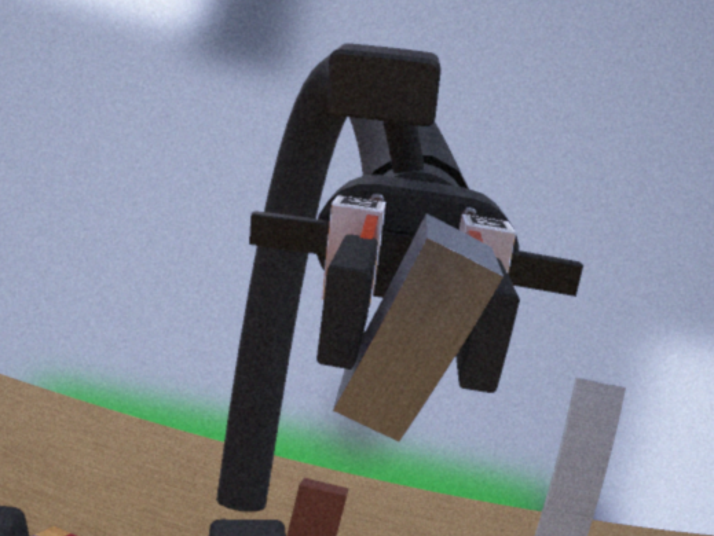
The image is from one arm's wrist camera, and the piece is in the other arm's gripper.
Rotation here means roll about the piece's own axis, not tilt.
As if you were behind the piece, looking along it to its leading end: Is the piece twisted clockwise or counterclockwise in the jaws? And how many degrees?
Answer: counterclockwise, 18°
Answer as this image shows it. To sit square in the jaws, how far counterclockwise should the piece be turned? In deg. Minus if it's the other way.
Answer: 18
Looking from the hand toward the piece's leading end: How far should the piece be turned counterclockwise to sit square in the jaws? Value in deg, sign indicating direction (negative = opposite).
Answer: -18
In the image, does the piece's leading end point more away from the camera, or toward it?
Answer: toward
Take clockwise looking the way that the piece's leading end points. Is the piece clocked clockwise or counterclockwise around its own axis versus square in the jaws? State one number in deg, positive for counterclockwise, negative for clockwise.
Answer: 18
